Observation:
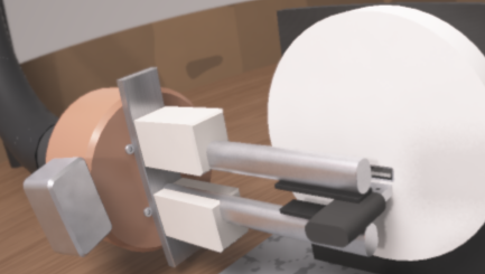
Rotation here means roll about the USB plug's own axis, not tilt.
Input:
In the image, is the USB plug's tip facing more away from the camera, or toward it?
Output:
away
